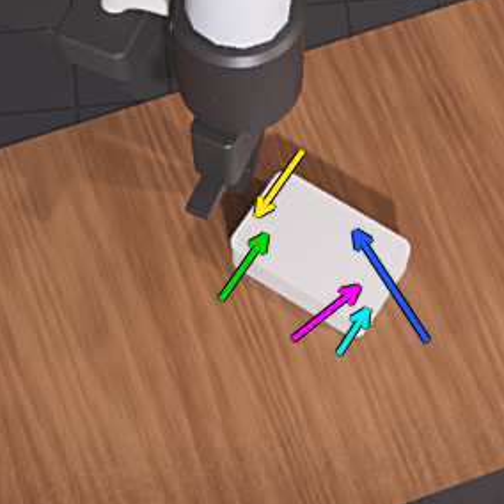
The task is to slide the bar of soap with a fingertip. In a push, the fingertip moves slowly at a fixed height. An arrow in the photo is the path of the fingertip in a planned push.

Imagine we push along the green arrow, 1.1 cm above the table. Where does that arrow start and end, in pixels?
From [221, 298] to [265, 236]

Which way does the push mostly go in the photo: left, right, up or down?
up

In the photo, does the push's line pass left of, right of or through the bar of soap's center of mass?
Left of it

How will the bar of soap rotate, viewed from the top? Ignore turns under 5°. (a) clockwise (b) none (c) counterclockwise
a
